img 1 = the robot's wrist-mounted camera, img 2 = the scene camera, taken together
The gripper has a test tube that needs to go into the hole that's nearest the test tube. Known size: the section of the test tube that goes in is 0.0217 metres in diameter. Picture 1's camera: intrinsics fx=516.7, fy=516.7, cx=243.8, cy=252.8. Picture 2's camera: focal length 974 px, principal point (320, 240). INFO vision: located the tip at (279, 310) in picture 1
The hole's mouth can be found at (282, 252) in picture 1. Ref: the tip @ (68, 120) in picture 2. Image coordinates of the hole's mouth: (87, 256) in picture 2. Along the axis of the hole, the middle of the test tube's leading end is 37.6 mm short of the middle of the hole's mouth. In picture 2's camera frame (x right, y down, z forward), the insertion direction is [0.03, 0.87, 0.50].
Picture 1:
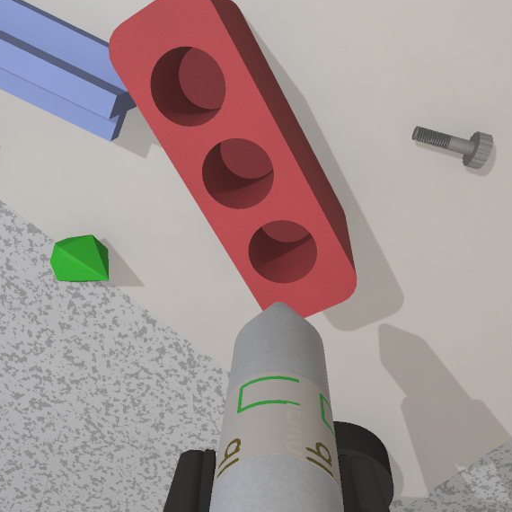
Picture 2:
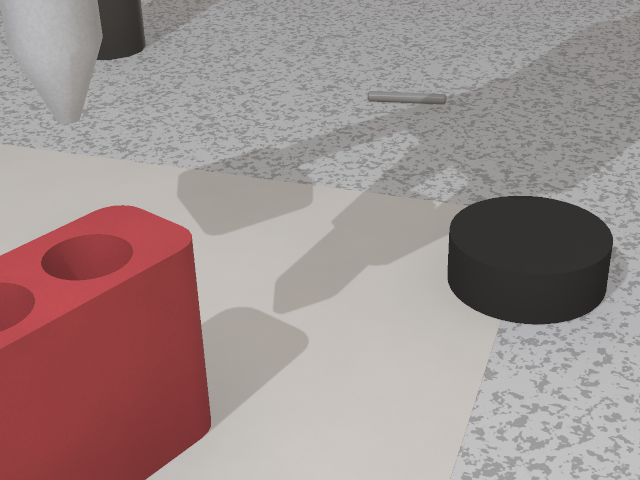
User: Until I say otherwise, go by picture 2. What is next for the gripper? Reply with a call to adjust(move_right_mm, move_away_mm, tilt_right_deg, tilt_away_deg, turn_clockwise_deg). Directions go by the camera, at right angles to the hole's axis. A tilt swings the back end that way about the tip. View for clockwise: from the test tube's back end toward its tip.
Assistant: adjust(-1.0, -1.1, 0, -3, 0)
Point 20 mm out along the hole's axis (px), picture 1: (279, 278)
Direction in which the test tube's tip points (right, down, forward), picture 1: [0.07, -0.41, 0.91]
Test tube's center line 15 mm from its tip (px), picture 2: (58, 60)
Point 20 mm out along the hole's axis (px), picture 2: (75, 187)
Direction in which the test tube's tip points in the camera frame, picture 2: [0.04, 0.89, 0.46]
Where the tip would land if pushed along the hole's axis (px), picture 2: (90, 253)
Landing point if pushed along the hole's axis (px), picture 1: (285, 255)
